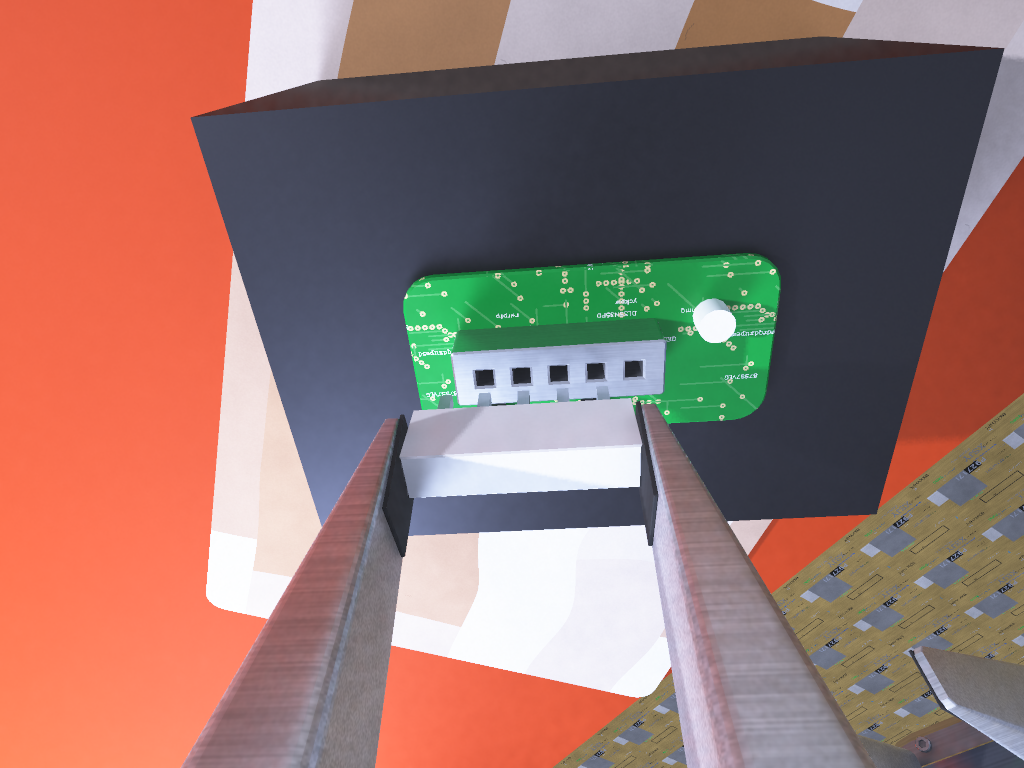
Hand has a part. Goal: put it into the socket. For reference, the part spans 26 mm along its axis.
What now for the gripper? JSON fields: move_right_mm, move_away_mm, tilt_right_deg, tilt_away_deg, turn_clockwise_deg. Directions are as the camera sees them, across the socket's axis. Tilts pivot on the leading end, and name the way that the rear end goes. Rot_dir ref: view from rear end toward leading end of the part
{"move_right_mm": 7.4, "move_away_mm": -1.2, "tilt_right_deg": 0, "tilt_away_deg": 0, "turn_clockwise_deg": 0}
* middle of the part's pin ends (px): x=523, y=395
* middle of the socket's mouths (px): x=558, y=374
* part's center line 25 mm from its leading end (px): x=521, y=470
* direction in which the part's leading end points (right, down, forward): [0.02, -0.51, 0.86]
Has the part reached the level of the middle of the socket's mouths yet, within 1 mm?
no
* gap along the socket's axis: 6.5 mm
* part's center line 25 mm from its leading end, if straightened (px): x=521, y=470
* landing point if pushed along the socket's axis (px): x=524, y=380
